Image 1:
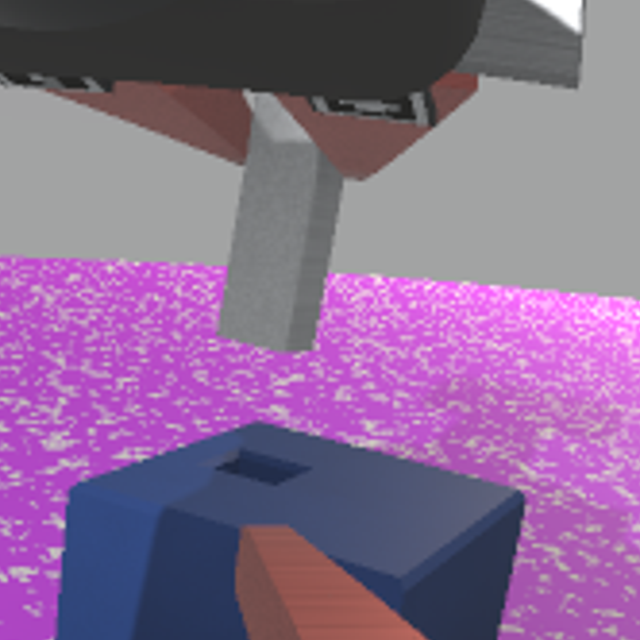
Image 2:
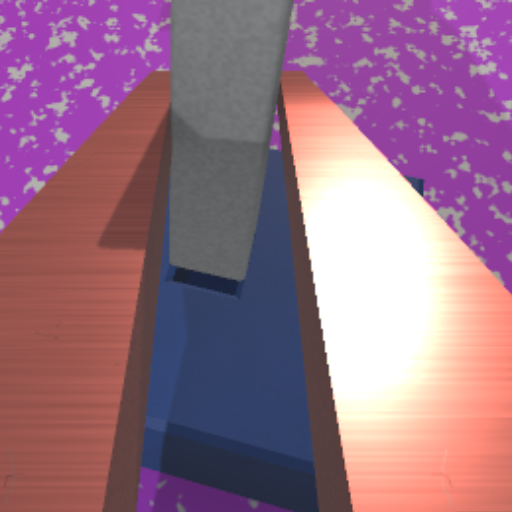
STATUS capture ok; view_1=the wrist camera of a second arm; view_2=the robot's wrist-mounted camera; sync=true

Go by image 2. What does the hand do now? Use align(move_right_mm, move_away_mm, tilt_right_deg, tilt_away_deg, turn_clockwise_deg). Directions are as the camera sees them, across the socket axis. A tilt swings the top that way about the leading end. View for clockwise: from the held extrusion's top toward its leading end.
align(-0.8, 11.5, -4, -3, 2)
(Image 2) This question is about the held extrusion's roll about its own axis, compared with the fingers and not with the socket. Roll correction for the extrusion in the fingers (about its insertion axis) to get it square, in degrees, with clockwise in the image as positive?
-12°
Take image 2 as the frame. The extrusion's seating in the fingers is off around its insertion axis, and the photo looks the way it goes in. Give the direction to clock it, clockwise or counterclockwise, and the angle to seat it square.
counterclockwise, 12°
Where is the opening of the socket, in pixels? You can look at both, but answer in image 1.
[256, 466]
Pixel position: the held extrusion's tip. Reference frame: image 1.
[265, 342]
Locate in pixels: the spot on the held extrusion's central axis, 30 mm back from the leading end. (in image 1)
[292, 189]
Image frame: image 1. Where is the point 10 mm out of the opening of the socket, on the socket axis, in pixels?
[261, 419]
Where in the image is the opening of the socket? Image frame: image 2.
[211, 256]
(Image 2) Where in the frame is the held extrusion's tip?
[214, 240]
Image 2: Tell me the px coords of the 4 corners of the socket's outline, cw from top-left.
[189, 222], [249, 235], [235, 293], [171, 277]
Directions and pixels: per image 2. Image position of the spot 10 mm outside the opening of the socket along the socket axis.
[210, 235]
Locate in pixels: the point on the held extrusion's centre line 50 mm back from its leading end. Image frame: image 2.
[231, 50]
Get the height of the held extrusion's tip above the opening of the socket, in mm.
28.0 mm
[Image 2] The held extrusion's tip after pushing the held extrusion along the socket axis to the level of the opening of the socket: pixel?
[216, 301]
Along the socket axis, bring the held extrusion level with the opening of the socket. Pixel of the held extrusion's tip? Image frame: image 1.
[248, 481]
